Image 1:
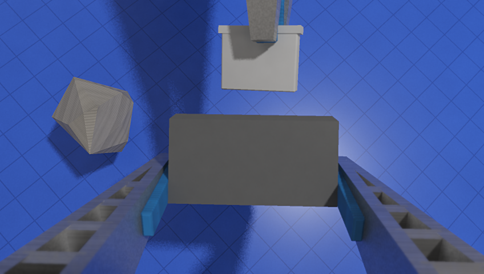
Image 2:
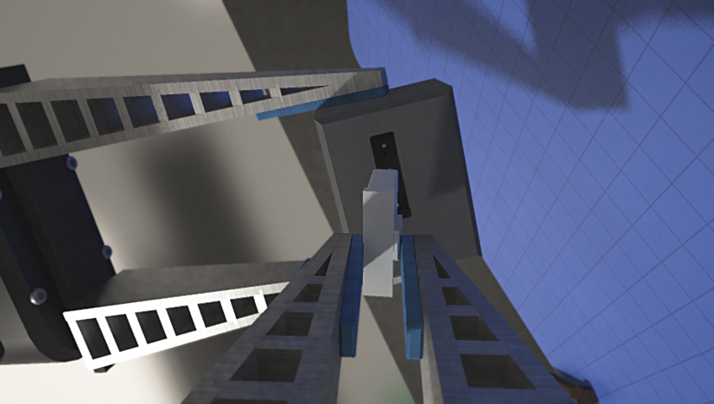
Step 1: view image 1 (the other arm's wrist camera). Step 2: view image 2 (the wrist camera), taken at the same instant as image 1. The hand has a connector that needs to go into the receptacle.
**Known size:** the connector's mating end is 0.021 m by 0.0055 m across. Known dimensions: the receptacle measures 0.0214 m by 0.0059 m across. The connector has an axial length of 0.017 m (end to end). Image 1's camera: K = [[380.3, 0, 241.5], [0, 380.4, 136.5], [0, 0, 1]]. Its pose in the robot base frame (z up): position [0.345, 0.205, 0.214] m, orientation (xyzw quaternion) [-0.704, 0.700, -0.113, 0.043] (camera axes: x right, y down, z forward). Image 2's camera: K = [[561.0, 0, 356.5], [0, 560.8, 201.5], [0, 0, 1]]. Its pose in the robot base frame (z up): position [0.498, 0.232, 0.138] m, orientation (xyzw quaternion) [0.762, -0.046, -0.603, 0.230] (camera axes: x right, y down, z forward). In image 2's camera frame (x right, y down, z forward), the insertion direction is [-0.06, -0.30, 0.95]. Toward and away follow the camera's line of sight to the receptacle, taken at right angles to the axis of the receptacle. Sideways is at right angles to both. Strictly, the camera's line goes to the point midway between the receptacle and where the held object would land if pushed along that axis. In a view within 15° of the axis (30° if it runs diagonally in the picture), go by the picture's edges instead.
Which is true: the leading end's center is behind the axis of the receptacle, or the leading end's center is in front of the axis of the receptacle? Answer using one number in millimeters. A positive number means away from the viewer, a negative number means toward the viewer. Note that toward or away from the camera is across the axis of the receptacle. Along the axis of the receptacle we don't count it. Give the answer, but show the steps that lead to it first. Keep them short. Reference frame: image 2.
Image 2: leading end at [384, 213], receptacle at [391, 177]
Image 1: leading end at [259, 90], receptacle at [238, 116]
Let g be the gap along the axis, d the offset away from image 2's camera, and s the offset to the right in image 2
s ≈ -4.4 mm
In image 2 it looks 6.8 mm out along the axis: 0.28 g + 0.96 d + 0.06 s = 6.8
In image 1 it looks 7.6 mm out along the axis: 1.0 g - 0.05 s = 7.6
Solving: g = 7.4 mm, d = 5.2 mm
Answer: +5.2
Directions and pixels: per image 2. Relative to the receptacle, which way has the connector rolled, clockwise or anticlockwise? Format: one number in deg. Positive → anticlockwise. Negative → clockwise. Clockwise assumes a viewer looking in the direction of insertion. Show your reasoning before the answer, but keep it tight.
Across its leading end, its midline runs from [372, 213] to [397, 214]
Matched to the receptacle, that would run from [373, 215] to [396, 211]
So it's rolled about 13° clockwise
Answer: -13
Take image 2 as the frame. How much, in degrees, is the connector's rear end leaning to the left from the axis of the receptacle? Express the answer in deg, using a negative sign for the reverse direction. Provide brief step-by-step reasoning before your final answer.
Leading end at [384, 213]
10 mm back along its center line: [381, 231]
If it were straight, that would be at [389, 228]
The difference has a component of 9.0 px to the left
At about 4.79 px/mm, that's 9.0 / 4.79 = 1.9 mm
Its rear end leans asin(1.9 / 10) = 11° that way, so its leading end points to the right
Answer: +11
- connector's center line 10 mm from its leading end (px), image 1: [260, 54]
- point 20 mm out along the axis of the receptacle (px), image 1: [239, 48]
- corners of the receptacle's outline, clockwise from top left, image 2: [369, 136], [394, 130], [412, 216], [388, 222]
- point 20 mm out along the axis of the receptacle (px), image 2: [402, 202]
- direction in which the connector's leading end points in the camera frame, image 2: [0.12, -0.34, 0.93]
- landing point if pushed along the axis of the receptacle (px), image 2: [381, 203]
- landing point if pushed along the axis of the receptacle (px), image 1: [258, 116]
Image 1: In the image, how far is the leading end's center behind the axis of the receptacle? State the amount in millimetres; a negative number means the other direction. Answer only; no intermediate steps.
-3.7
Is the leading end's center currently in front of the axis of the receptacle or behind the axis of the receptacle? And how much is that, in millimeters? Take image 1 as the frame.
3.7 mm in front
